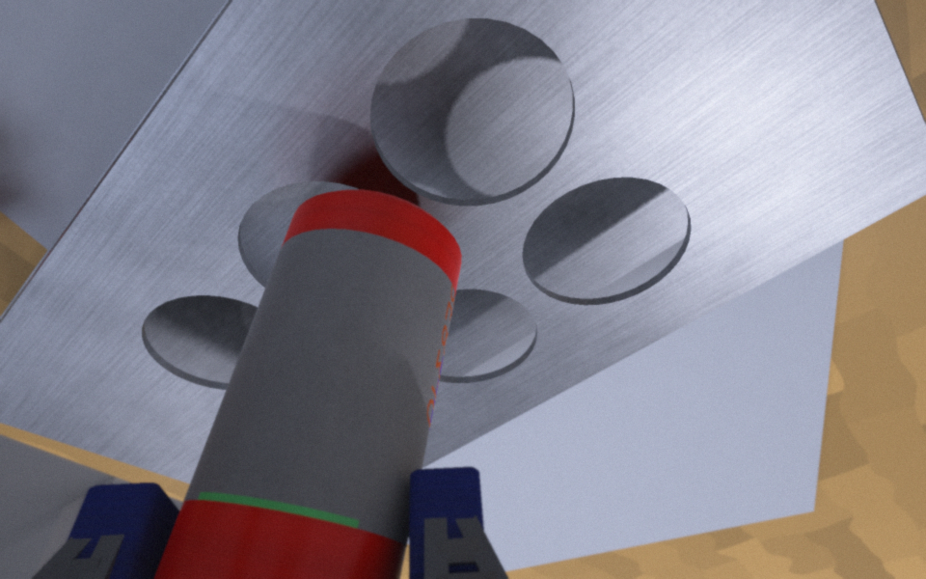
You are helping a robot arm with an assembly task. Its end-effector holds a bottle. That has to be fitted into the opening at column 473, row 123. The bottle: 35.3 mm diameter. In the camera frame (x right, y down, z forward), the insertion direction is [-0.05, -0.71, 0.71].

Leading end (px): [379, 239]
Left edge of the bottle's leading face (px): [306, 227]
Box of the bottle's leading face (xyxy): [305, 189, 453, 278]
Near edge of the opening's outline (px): [478, 18]
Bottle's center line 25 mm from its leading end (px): [348, 347]
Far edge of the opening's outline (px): [468, 206]
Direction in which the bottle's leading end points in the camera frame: [0.16, -0.85, 0.49]
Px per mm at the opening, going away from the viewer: 4.7
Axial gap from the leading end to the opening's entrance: 7.7 mm
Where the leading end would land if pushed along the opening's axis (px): [381, 216]
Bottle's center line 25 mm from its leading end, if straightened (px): [373, 329]
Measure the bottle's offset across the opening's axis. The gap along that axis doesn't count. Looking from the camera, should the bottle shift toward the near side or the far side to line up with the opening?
Near side
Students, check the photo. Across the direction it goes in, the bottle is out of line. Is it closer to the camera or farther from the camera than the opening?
Farther
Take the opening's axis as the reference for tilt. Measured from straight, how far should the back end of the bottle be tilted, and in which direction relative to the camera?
16°, toward the camera
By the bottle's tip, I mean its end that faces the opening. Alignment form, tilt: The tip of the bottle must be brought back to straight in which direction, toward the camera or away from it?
The tip must be brought back 16° away from the camera.
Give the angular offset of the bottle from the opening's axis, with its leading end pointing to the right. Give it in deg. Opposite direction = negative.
12
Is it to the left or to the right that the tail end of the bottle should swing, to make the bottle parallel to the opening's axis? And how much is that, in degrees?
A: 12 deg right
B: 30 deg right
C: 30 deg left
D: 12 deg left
A
